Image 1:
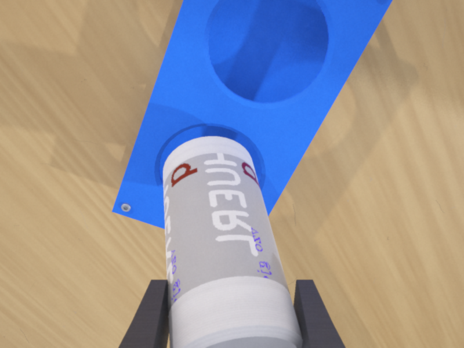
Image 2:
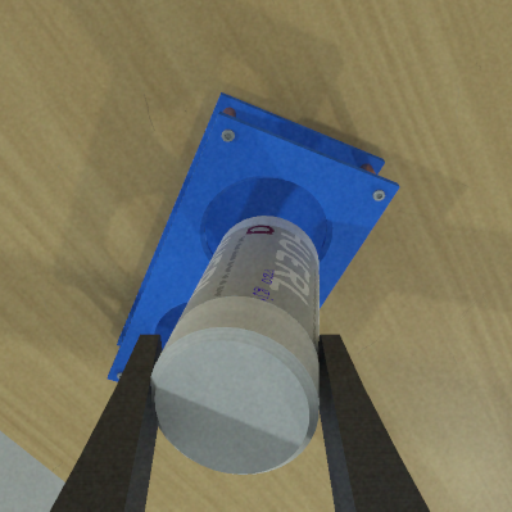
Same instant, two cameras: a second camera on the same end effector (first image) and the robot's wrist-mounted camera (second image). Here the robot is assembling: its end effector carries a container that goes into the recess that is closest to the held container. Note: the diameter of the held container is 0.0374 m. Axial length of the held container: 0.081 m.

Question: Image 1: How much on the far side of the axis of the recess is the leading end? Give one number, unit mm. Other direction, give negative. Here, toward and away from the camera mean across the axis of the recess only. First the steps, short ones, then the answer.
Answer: Image 1: leading end at (208, 168), recess at (210, 174)
Image 2: leading end at (267, 262), recess at (266, 234)
Let g be the gap along the axis, d the offset away from image 1's camera, and s the offset to the right in image 1
s ≈ -1.1 mm
In image 1 it looks -2.4 mm out along the axis: 0.5 g + 0.87 d + 0.01 s = -2.4
In image 2 it looks 10.3 mm out along the axis: 0.55 g - 0.82 d - 0.17 s = 10.3
Solving: g = 7.7 mm, d = -7.2 mm
So: -7.2

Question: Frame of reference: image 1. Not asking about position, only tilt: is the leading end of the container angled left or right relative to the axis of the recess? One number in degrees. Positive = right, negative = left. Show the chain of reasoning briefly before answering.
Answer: Leading end at (208, 168)
50 mm back along its center line: (224, 270)
If it were straight, that would be at (199, 246)
The difference has a component of 27.2 px right
At about 3.12 px/mm, that's 27.2 / 3.12 = 8.7 mm
Its back end leans asin(8.7 / 50) = 10° that way, so its leading end points left
So: -10

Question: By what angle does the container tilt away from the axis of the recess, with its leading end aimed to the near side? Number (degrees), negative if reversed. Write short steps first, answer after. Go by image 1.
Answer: Leading end at (208, 168)
50 mm back along its center line: (224, 270)
If it were straight, that would be at (199, 246)
The difference has a component of 25.4 px to the far side
At about 2.38 px/mm, that's 25.4 / 2.38 = 10.7 mm
Its back end leans asin(10.7 / 50) = 12° that way, so its leading end points to the near side
So: 12
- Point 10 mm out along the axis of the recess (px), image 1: (209, 186)
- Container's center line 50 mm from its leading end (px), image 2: (249, 334)
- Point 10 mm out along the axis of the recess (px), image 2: (267, 250)
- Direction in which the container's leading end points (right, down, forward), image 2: [0.15, -0.28, 0.95]
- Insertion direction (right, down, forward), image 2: [0.00, -0.50, 0.87]
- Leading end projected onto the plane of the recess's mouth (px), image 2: (266, 250)
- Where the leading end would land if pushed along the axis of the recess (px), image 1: (208, 160)
